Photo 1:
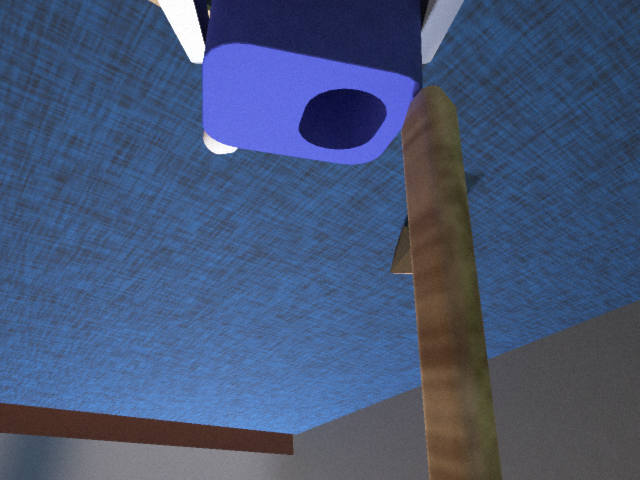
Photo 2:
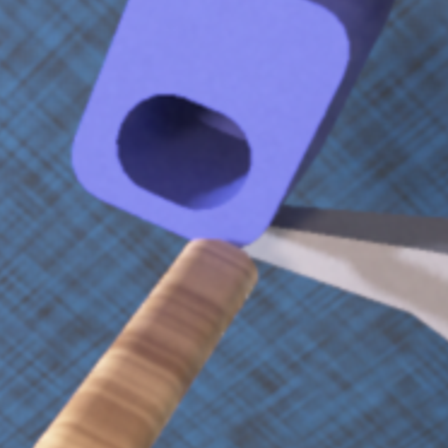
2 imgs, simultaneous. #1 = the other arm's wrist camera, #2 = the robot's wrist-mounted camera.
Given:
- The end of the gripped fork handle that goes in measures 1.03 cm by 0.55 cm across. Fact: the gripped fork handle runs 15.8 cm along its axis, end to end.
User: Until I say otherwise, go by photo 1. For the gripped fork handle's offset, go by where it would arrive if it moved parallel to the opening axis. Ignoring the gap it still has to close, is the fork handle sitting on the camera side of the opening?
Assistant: Yes

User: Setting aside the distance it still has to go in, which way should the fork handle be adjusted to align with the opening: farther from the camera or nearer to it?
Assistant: Farther

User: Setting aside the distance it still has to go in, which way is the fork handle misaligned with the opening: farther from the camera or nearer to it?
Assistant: Nearer

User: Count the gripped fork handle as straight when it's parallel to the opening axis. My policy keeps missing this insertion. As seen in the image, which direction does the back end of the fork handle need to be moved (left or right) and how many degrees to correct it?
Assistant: Left, 4 degrees

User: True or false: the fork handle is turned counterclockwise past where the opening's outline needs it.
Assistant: False

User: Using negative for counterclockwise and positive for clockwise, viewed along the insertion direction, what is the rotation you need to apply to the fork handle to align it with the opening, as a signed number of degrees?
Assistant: -3°

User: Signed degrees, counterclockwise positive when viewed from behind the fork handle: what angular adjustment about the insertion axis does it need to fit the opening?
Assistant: +3

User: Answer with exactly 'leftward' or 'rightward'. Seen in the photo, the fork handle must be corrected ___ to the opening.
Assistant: leftward
